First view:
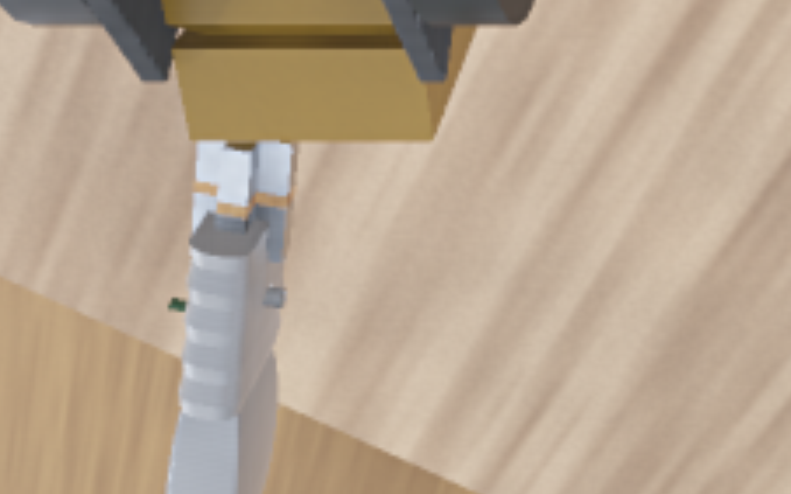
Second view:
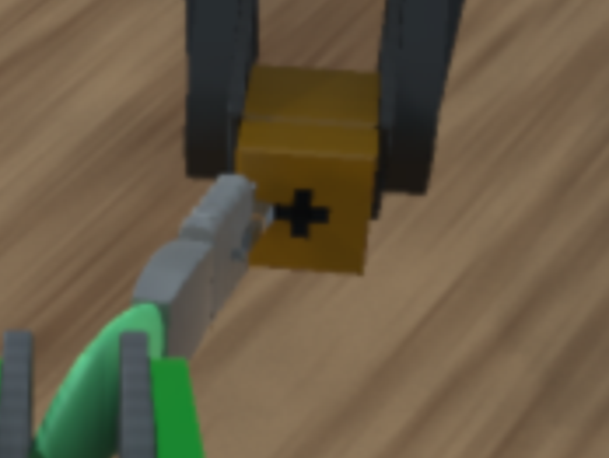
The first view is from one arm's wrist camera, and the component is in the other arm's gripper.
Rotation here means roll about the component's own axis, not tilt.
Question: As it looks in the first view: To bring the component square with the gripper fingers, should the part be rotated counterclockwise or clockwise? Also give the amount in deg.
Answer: 0°

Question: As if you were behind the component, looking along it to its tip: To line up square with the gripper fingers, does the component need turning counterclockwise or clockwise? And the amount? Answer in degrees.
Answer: 0°

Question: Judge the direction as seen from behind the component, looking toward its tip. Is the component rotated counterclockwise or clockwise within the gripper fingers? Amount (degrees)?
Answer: 0°
